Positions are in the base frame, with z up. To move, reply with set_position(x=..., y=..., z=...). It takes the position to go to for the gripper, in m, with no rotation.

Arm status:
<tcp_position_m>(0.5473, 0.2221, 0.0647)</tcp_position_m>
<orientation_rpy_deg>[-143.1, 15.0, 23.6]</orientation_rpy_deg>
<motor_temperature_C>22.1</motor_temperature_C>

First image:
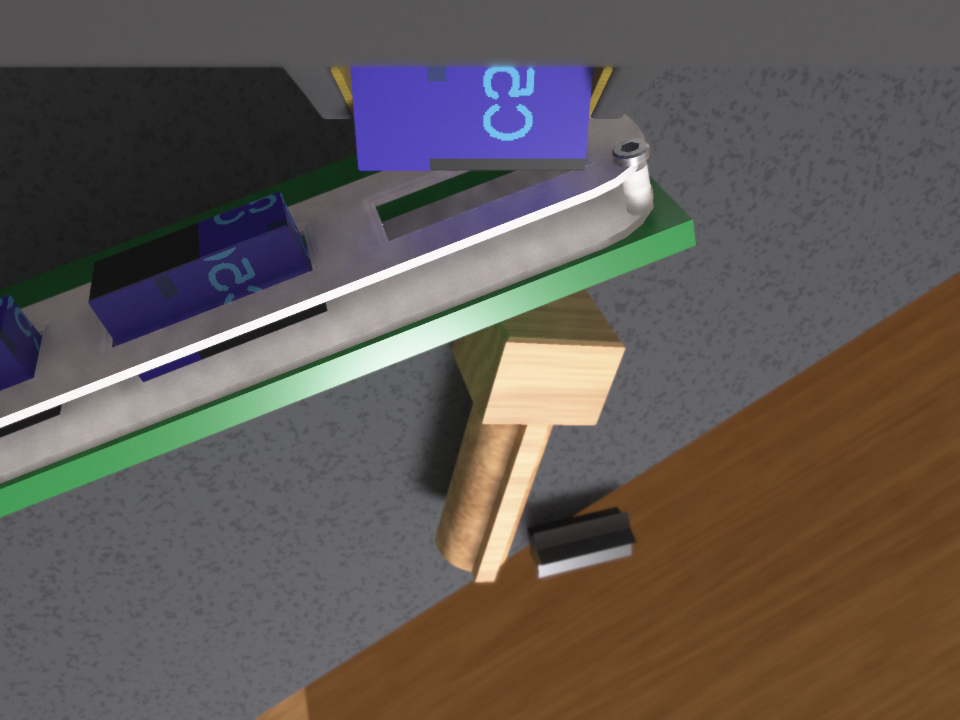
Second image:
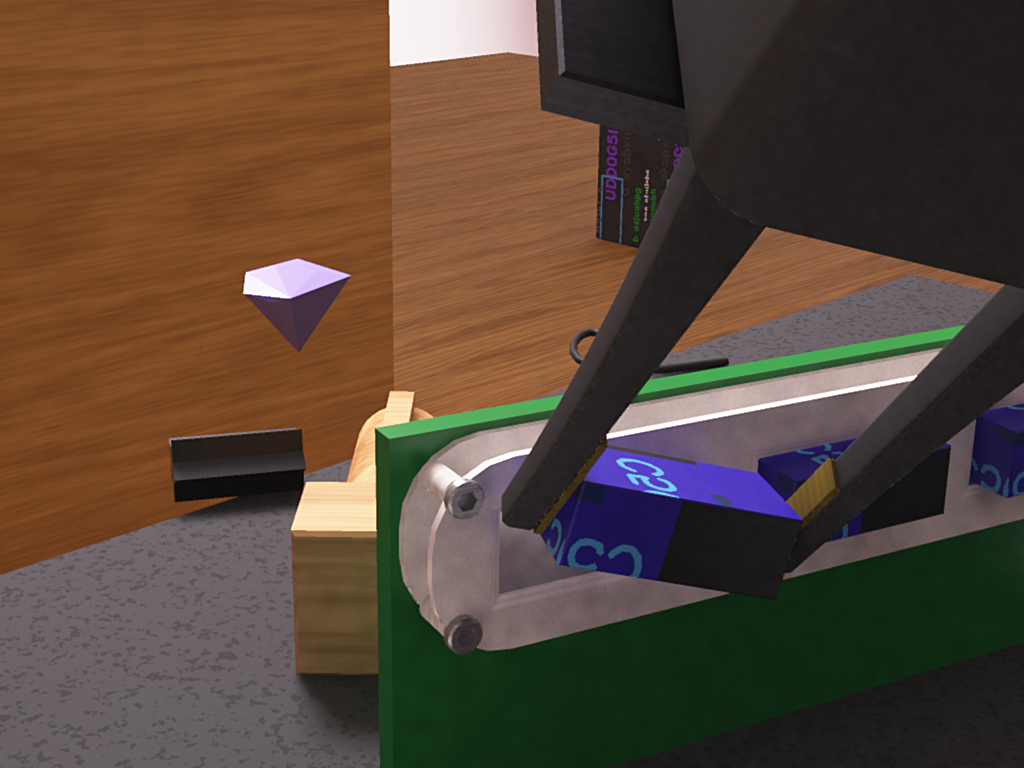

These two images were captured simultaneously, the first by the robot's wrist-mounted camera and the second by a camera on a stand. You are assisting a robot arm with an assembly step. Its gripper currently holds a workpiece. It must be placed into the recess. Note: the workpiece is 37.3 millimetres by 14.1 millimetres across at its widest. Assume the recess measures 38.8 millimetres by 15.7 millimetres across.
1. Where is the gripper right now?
(0.5473, 0.2221, 0.0647)
